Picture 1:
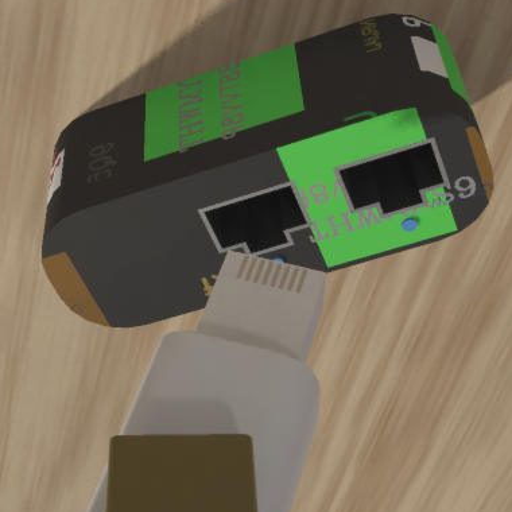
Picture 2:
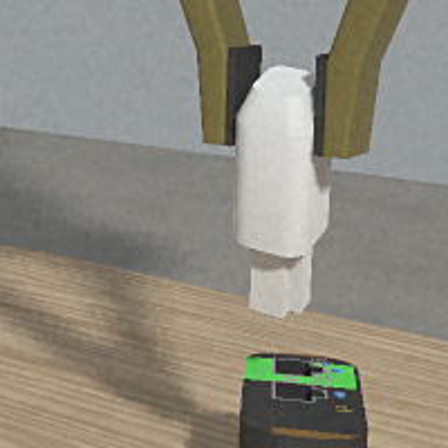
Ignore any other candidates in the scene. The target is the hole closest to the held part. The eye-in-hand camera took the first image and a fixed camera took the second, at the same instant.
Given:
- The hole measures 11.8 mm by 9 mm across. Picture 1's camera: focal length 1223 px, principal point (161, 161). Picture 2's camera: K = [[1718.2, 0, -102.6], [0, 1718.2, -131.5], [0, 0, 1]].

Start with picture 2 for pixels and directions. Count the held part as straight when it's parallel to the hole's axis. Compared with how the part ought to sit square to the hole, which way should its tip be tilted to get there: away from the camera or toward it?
Toward it

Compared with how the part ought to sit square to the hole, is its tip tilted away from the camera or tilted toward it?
Away from the camera

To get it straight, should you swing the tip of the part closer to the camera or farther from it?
closer

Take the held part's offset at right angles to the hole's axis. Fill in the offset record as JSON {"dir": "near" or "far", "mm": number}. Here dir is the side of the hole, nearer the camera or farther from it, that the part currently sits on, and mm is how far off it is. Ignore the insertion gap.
{"dir": "far", "mm": 2.9}

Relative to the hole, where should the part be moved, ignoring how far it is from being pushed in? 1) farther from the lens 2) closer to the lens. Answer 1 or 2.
2

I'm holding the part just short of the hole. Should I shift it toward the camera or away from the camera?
I should shift it toward the camera.

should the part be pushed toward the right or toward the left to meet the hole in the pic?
toward the right

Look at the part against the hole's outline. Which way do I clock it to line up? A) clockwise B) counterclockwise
B

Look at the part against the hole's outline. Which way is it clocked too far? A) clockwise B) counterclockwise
A

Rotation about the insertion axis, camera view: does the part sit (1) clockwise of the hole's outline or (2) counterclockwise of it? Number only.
1
